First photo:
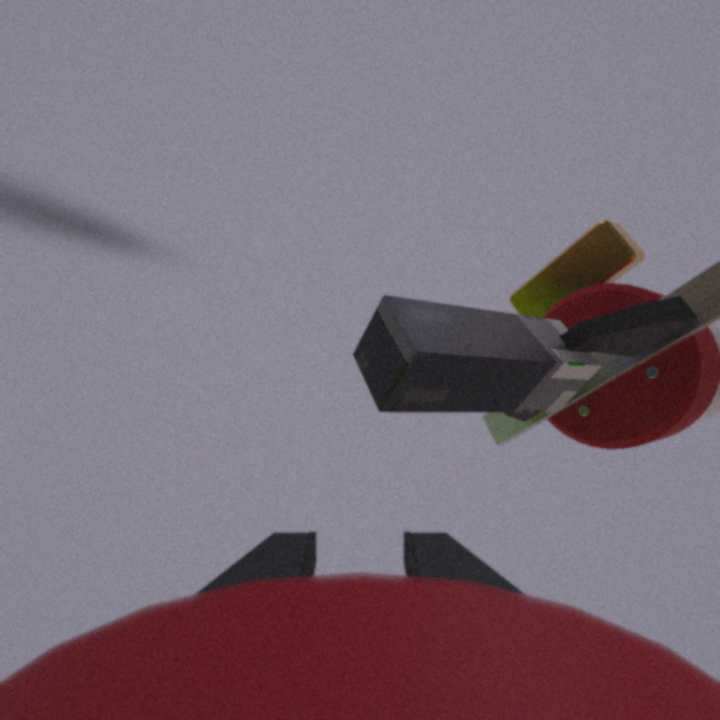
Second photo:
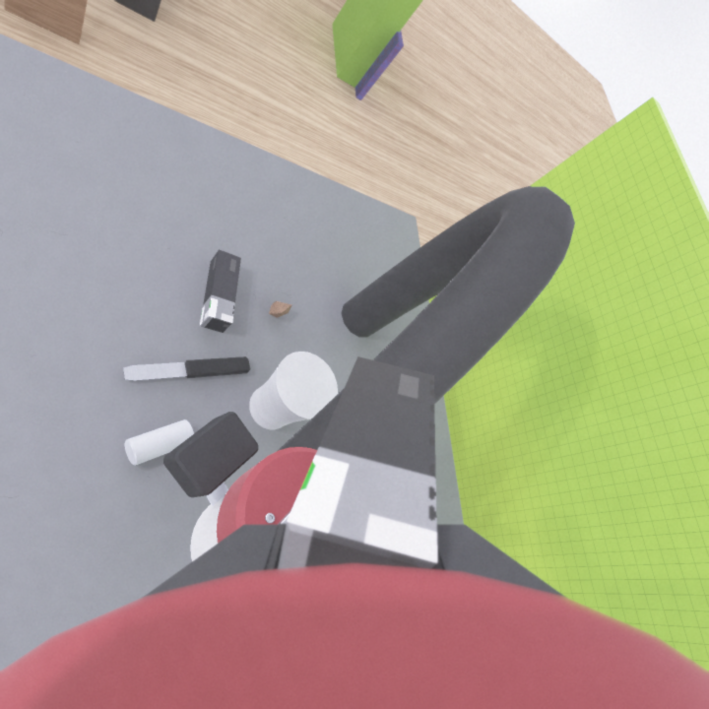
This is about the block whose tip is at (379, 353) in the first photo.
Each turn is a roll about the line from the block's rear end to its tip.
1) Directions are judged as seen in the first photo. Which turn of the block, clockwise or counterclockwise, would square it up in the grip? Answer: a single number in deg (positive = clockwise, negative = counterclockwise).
12
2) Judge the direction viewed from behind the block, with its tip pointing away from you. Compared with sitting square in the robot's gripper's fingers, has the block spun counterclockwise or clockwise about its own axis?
clockwise
